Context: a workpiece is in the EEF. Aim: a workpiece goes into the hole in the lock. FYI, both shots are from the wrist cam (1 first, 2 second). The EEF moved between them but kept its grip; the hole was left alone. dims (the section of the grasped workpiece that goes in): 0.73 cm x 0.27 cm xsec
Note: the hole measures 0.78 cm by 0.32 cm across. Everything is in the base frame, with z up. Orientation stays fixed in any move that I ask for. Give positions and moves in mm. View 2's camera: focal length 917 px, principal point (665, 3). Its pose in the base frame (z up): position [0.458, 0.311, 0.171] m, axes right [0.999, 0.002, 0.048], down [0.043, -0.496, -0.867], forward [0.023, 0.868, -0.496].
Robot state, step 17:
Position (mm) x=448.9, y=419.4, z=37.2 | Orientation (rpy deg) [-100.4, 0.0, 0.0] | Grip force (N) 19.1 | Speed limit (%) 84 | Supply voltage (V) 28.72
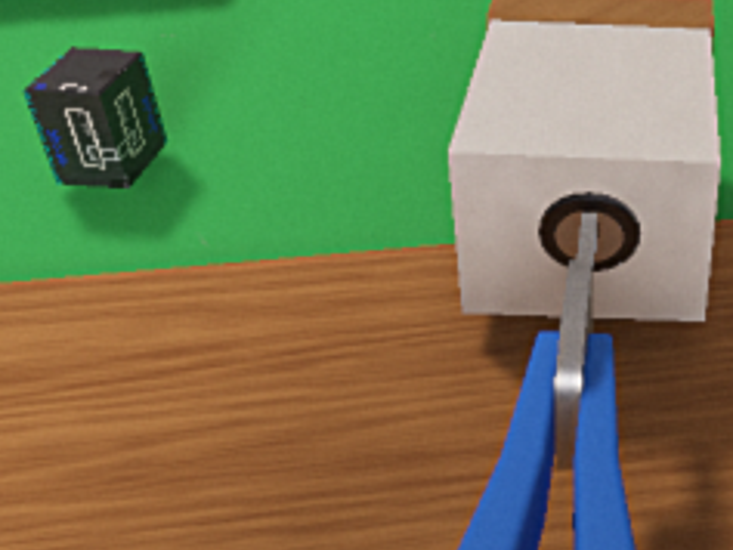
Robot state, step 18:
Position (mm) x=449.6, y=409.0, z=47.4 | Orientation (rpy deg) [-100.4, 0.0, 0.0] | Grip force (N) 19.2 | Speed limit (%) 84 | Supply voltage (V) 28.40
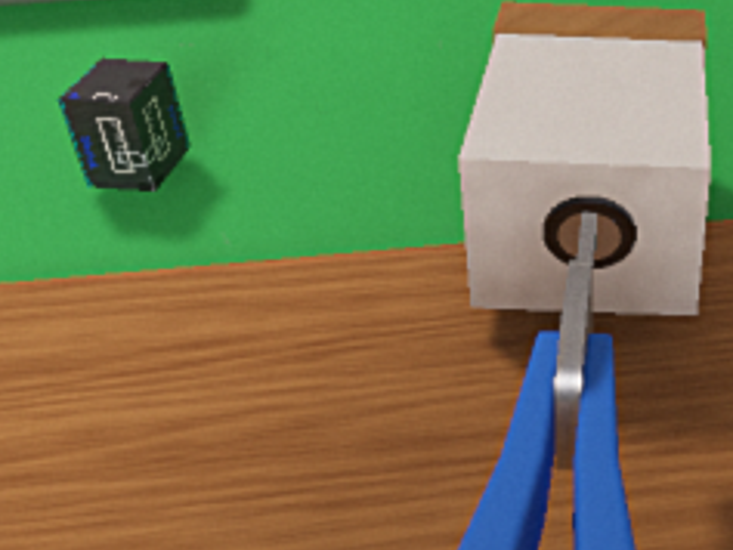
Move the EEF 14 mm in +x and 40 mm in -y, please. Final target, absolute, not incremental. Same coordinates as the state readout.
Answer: x=463.6, y=369.0, z=47.4

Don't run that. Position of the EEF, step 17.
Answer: x=448.9, y=419.4, z=37.2

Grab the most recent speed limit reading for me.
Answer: 84%
